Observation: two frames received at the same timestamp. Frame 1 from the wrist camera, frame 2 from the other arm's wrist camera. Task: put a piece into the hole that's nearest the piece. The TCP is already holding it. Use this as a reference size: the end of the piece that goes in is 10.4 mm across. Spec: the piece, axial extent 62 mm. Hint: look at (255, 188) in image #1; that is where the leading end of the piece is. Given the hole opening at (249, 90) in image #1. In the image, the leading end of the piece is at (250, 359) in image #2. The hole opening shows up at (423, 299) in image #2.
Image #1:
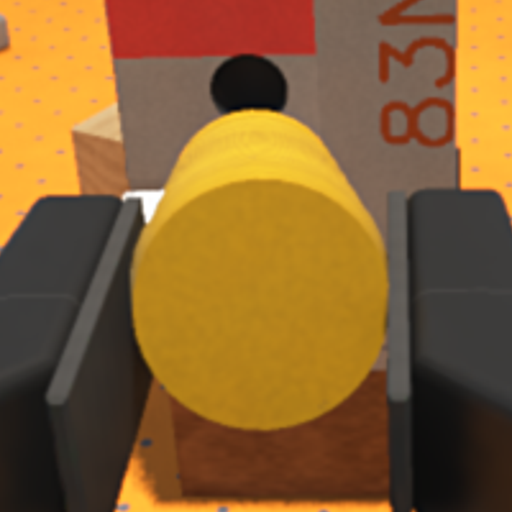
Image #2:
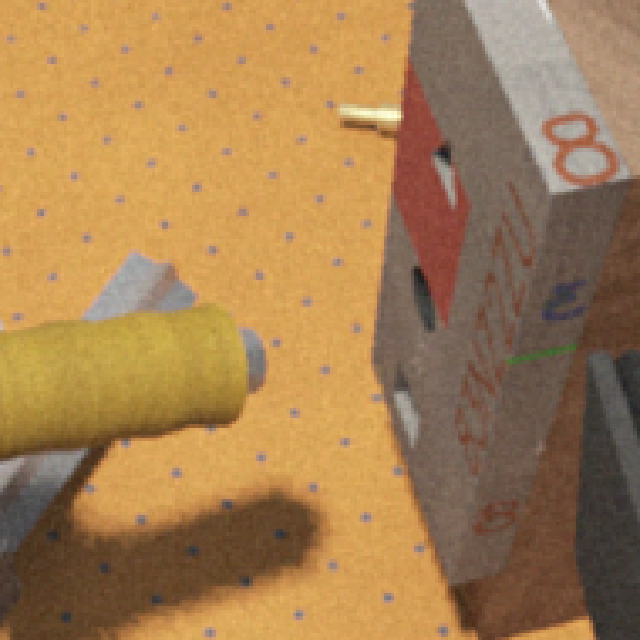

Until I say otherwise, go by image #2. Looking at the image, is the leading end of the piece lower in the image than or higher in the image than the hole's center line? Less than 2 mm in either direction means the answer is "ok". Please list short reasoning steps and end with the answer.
Leading end at (250, 359), hole at (423, 299)
Gap along the axis ≈ 28.7 mm
Pushed straight in, it lands at (430, 319)
Its miss has a component of 20.9 px down in the image
Scale that way ≈ 6.45 px/mm
Offset = 20.9 / 6.45 = 3.2 mm
=> lower
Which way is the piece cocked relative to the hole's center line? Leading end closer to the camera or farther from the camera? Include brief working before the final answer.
If it were straight, the piece would be seen about 82° from end-on
It's seen about 61° from end-on
Its rear end leans 82 - 61 = 21° closer to the camera, so its leading end points farther from the camera
=> farther
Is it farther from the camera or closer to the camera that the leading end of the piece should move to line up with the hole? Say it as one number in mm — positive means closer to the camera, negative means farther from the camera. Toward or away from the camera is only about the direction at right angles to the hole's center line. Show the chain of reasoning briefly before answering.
Image #2: leading end at (250, 359), hole at (423, 299)
Image #1: leading end at (255, 188), hole at (249, 90)
Let g be the gap along the axis, d the offset away from image #2's camera, and s the offset downward in image #2
s ≈ 3.2 mm
In image #2 it looks 27.4 mm out along the axis: 0.97 g + 0.24 d = 27.4
In image #1 it looks 10.9 mm out along the axis: 0.41 g + 0.89 d + 0.22 s = 10.9
Solving: g = 28.7 mm, d = -1.8 mm
=> -1.8
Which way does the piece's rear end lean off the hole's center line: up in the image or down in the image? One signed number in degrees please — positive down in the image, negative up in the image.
-4
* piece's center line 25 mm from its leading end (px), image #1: (257, 221)
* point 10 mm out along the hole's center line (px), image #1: (241, 121)
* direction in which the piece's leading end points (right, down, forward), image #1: [-0.08, -0.14, 0.99]
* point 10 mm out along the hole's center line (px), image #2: (361, 313)
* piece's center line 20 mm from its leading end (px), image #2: (131, 377)
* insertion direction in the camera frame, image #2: [0.96, -0.22, 0.15]
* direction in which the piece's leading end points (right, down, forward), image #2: [0.86, -0.13, 0.49]
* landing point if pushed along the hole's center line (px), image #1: (275, 91)
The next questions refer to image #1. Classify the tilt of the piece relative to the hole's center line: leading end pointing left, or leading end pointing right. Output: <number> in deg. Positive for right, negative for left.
-1
